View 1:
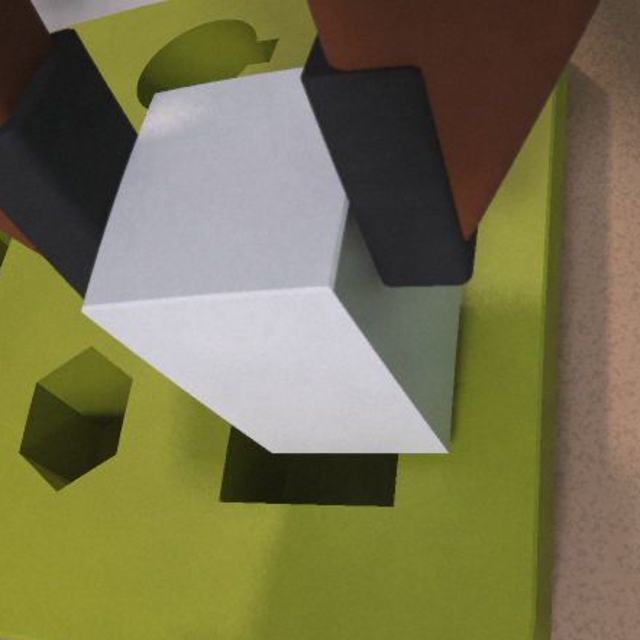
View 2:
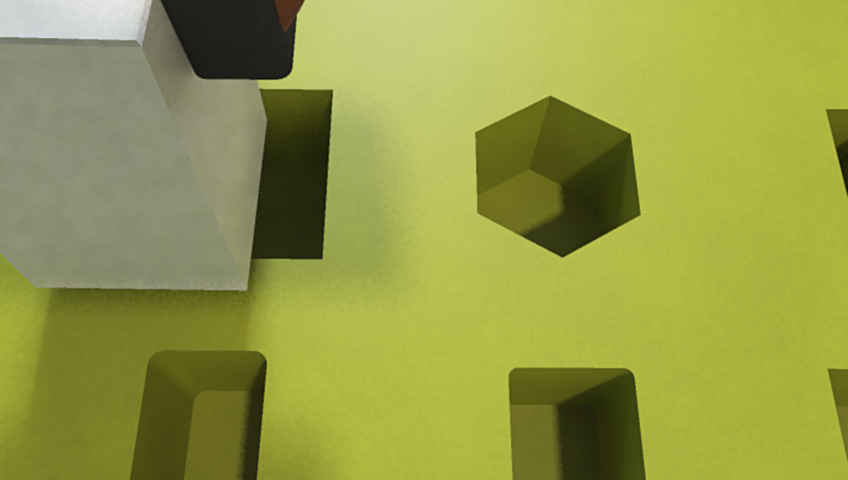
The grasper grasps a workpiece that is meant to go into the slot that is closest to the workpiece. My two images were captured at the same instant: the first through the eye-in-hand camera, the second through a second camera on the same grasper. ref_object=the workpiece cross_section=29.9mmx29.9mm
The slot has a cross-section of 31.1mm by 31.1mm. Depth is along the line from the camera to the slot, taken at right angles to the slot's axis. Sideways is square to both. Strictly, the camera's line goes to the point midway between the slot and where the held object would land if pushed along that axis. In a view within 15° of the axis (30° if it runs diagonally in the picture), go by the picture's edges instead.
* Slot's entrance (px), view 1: (314, 414)
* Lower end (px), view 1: (367, 365)
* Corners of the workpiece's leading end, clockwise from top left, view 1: (298, 289), (462, 281), (449, 453), (273, 453)
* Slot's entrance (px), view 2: (231, 169)
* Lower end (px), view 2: (159, 199)
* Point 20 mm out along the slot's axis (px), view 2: (200, 97)
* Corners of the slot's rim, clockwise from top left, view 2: (148, 87), (333, 89), (322, 259), (117, 257)
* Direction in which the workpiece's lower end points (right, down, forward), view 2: [-0.04, 0.46, 0.89]
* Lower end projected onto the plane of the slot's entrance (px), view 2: (165, 208)
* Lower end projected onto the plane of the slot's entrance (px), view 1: (372, 373)

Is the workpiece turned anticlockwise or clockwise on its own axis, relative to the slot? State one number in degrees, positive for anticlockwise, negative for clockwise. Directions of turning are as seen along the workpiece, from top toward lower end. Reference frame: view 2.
0

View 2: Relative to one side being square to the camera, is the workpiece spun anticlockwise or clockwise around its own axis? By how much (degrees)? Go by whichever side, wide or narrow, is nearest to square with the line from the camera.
Clockwise, 32°

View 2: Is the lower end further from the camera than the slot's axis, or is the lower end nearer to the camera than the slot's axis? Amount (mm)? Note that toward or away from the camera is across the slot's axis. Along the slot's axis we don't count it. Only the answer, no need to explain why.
Nearer, 1 mm

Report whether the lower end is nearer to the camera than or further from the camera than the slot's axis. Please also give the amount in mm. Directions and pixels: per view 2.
Nearer, 1 mm

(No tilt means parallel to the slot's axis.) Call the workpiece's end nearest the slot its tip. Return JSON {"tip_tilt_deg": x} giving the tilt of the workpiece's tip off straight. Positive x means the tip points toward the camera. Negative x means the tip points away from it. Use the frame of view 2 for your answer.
{"tip_tilt_deg": 2}

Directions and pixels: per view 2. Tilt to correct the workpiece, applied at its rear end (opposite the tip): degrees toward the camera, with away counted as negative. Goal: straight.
2°

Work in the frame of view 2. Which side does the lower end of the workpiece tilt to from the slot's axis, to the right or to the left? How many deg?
Left, 2°

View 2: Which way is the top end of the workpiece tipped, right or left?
It's tipped right.
